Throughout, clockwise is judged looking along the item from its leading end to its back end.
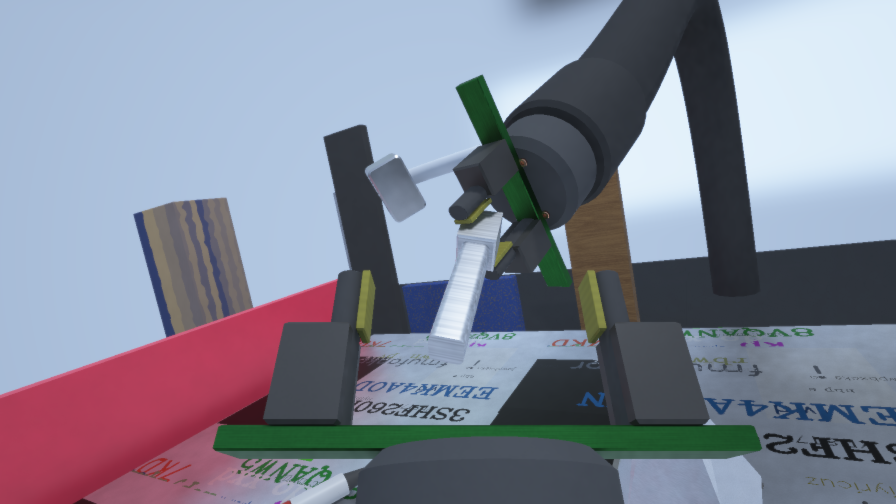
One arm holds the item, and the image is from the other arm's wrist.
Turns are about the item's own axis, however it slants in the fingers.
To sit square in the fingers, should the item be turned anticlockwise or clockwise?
anticlockwise

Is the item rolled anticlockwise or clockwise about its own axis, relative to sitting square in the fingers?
clockwise
